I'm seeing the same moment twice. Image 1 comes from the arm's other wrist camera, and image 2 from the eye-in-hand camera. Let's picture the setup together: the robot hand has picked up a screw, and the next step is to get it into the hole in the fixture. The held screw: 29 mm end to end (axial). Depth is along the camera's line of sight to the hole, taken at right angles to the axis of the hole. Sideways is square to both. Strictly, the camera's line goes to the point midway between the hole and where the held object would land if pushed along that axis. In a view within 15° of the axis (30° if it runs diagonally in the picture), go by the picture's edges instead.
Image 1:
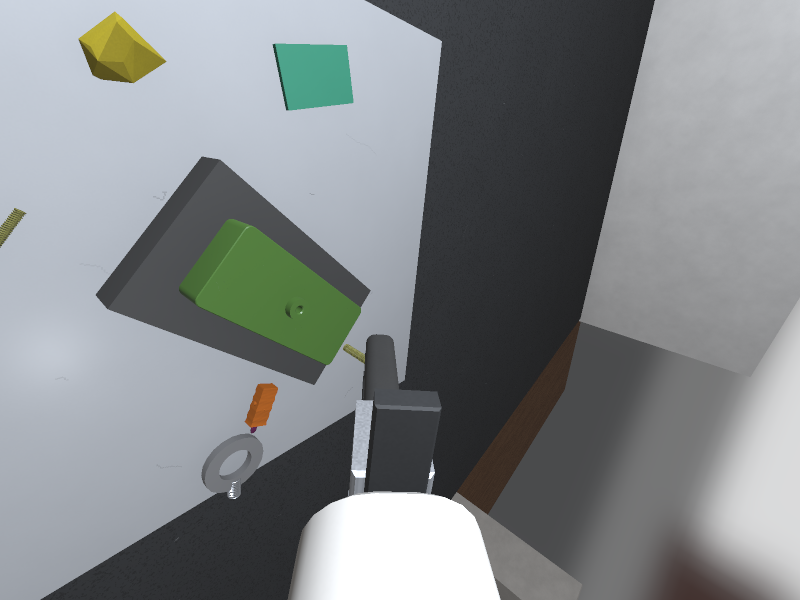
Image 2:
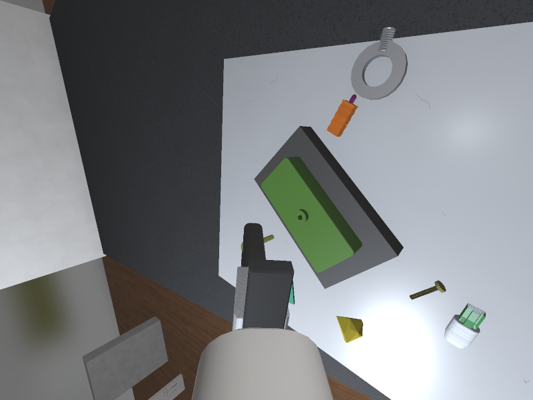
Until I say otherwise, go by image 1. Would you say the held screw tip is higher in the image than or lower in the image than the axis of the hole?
Lower
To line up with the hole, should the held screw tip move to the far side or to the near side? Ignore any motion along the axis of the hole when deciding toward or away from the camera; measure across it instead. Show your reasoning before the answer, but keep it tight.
Image 1: tip at (345, 347), hole at (299, 309)
Image 2: tip at (272, 236), hole at (299, 217)
Let g be the gap along the axis, d the offset away from image 1's camera, and s the offset downward in image 1
s ≈ 5.4 mm
In image 1 it looks 29.0 mm out along the axis: 0.65 g + 0.76 d - 0.01 s = 29.0
In image 2 it looks 5.1 mm across the axis (down is positive): -0.98 d - 0.2 s = 5.1
Solving: g = 52.1 mm, d = -6.3 mm
=> Far side
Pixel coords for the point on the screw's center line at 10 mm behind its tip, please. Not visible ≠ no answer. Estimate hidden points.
(359, 355)
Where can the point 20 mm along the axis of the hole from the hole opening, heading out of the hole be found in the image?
(320, 321)
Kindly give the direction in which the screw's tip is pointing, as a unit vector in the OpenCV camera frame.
[-0.75, -0.34, 0.57]
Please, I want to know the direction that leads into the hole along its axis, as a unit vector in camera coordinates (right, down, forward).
[-0.76, -0.30, 0.58]
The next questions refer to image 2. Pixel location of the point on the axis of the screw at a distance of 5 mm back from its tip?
(268, 238)
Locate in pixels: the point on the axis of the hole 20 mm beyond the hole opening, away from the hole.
(287, 222)
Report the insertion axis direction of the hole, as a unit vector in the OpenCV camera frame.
[0.64, -0.19, 0.74]
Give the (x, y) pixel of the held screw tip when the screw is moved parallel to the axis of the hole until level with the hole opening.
(307, 219)
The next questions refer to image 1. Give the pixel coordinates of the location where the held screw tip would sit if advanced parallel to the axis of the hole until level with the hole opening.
(287, 313)
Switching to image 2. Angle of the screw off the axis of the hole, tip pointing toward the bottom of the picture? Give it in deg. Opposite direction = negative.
2
